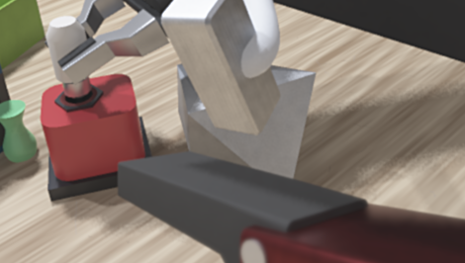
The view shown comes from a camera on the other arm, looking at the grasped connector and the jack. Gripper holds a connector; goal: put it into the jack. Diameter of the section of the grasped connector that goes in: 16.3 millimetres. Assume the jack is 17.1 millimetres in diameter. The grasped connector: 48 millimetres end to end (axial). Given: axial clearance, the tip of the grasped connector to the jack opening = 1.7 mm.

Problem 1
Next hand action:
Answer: It's lined up and straight, so slide it straight in.
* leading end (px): [78, 93]
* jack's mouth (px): [78, 95]
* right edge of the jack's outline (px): [92, 92]
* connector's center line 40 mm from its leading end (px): [65, 33]
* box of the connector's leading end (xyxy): [69, 87, 88, 98]
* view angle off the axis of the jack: 59°
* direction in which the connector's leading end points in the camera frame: [0.10, 0.88, 0.46]
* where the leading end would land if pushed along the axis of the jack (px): [79, 95]
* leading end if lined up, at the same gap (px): [78, 93]
